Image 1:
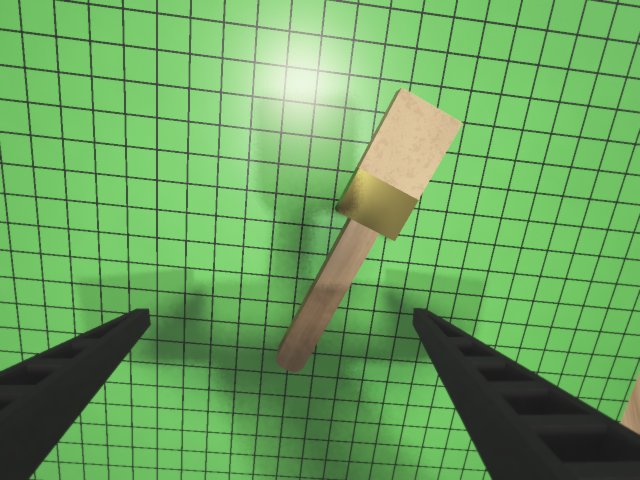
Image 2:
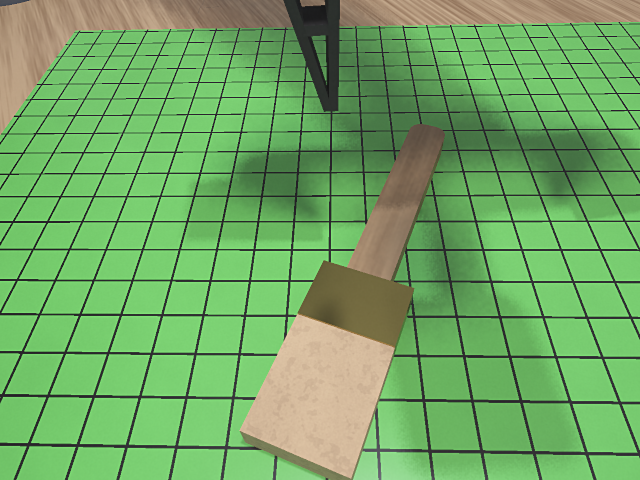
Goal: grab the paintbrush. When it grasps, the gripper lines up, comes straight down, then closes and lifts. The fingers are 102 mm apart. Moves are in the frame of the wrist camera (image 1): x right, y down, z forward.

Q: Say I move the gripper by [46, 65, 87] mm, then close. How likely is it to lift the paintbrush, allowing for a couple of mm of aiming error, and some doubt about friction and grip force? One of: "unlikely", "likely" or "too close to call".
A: unlikely

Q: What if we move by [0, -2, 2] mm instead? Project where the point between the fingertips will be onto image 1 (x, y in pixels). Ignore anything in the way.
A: [283, 310]

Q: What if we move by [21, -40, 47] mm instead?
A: [332, 220]

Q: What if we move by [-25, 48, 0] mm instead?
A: [218, 440]

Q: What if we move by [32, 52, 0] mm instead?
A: [364, 451]

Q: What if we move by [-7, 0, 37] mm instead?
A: [276, 299]

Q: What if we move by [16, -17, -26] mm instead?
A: [325, 281]

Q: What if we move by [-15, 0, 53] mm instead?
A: [266, 294]
